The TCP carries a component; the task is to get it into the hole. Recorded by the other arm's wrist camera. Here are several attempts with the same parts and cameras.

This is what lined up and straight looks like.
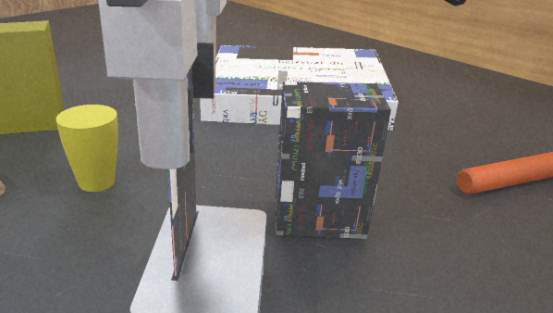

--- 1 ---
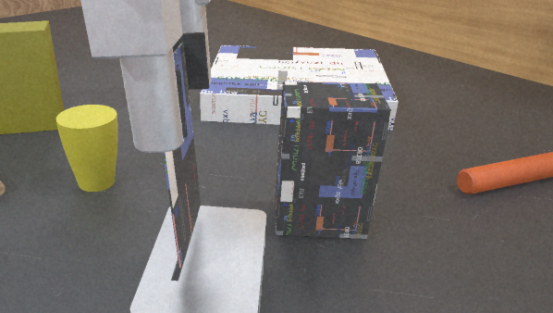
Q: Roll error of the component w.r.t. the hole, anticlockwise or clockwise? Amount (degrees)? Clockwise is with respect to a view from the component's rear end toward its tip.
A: 0°

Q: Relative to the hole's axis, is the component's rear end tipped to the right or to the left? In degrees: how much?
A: 4° left

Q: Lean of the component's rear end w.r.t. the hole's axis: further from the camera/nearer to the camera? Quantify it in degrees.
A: 3° further

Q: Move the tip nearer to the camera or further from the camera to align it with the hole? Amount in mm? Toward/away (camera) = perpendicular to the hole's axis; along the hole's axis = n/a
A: 0.4 mm further

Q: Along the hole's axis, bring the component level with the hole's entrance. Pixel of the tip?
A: (191, 242)

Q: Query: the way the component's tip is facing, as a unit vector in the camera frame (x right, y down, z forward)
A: [0.09, 0.87, 0.49]

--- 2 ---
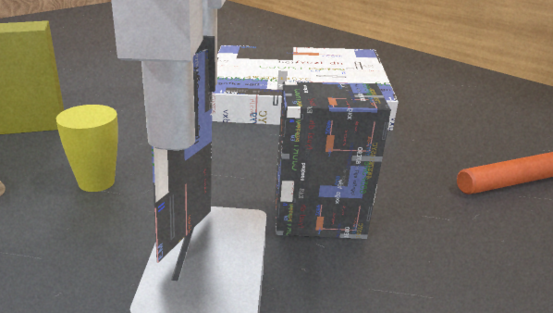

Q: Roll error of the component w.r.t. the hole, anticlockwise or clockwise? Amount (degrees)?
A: 18° clockwise

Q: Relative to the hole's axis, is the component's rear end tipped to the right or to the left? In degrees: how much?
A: 2° right

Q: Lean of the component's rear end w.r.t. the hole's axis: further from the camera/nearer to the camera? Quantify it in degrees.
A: 5° further

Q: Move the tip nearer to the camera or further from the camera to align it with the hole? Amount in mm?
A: 0.5 mm nearer

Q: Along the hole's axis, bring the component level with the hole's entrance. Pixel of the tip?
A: (186, 241)

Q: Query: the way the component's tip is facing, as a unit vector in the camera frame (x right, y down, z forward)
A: [-0.01, 0.89, 0.45]

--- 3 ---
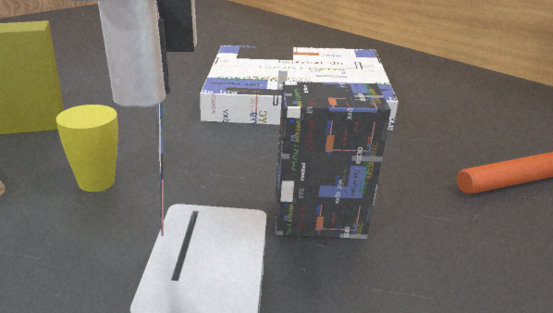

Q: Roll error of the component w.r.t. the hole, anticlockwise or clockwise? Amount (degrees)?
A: 15° anticlockwise

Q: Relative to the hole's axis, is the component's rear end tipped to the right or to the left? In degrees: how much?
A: 3° right

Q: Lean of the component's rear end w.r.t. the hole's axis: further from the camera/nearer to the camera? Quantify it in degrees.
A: 1° nearer

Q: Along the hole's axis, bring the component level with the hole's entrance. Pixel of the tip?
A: (163, 242)

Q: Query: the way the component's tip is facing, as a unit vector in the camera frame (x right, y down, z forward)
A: [-0.04, 0.84, 0.53]

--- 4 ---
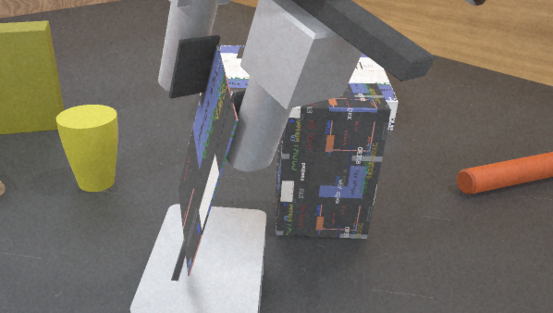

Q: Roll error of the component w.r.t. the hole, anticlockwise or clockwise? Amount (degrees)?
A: 17° anticlockwise

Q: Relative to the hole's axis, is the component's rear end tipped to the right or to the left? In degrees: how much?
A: 12° right

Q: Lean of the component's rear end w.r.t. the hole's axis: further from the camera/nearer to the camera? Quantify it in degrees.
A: 13° nearer

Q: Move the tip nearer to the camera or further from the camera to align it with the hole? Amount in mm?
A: 4.2 mm further

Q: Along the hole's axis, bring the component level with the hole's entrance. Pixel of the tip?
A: (184, 247)

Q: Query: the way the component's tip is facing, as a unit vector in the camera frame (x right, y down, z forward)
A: [-0.21, 0.70, 0.68]

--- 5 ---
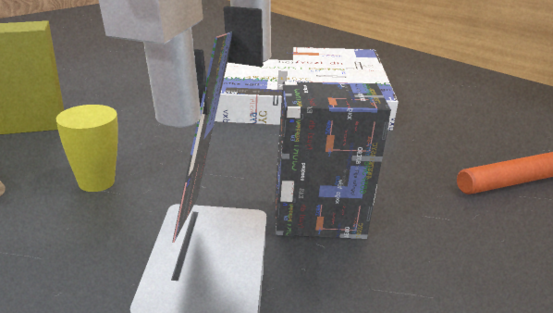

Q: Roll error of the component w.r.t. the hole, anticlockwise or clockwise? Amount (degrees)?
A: 2° clockwise

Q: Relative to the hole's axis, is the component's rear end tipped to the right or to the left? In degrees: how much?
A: 13° right

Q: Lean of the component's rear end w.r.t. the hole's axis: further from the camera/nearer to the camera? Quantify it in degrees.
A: 9° further

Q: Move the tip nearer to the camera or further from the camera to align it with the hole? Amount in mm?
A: 2.4 mm further

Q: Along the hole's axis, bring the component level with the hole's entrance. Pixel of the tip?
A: (187, 245)

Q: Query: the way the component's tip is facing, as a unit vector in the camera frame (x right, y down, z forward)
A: [-0.21, 0.91, 0.36]

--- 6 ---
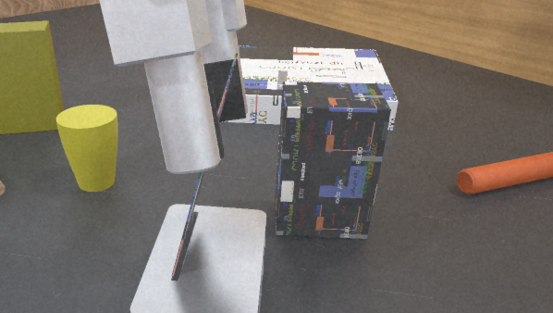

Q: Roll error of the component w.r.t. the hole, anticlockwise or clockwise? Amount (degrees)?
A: 2° clockwise

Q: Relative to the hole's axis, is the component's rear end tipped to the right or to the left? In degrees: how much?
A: 11° right

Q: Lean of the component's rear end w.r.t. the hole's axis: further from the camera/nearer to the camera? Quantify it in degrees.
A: 16° nearer

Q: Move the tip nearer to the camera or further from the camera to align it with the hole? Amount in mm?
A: 0.5 mm nearer

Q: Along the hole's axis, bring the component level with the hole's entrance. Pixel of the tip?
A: (186, 241)

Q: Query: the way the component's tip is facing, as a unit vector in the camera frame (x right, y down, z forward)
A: [-0.20, 0.66, 0.72]

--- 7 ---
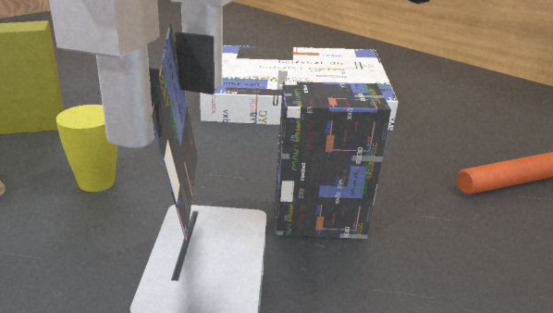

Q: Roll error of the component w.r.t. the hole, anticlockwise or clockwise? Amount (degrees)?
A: 2° anticlockwise

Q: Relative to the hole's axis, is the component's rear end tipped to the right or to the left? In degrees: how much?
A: 7° left

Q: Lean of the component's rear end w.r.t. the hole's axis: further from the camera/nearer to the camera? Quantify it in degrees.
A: 21° nearer

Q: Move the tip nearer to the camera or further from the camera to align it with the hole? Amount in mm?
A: 23.7 mm nearer

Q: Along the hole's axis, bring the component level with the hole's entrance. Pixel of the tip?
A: (192, 215)

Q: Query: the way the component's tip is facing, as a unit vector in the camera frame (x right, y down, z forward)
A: [0.12, 0.60, 0.79]
